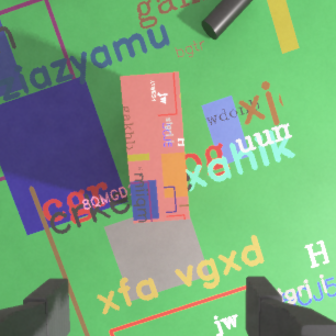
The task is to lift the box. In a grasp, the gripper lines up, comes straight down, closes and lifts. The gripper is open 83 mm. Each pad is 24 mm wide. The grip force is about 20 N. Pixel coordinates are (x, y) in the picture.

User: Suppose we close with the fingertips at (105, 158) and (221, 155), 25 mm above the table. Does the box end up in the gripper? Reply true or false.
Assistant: true
